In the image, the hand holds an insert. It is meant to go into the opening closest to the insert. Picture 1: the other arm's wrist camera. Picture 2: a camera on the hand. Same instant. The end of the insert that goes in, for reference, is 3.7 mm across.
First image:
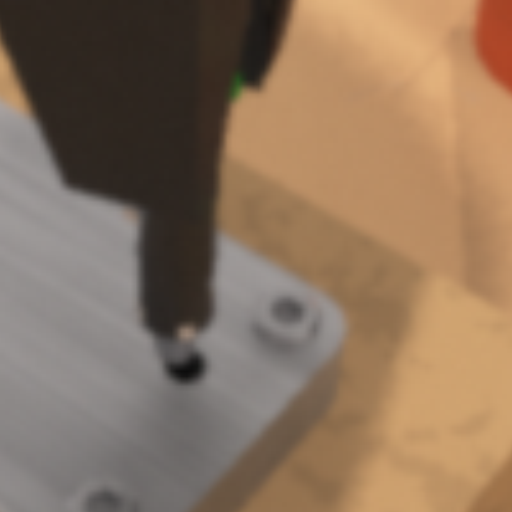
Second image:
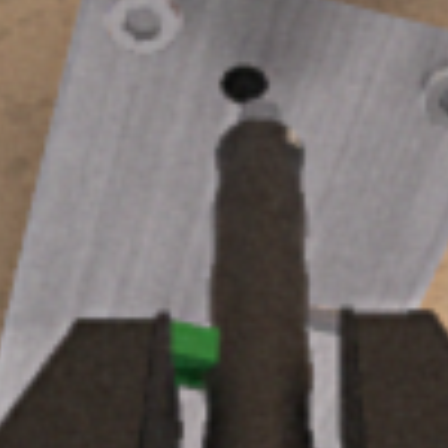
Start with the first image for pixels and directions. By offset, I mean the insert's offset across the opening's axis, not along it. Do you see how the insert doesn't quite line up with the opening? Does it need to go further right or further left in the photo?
It needs to go further right.
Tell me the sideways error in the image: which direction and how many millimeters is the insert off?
Left, 1.1 mm
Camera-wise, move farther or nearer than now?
Farther
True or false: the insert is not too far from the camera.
True
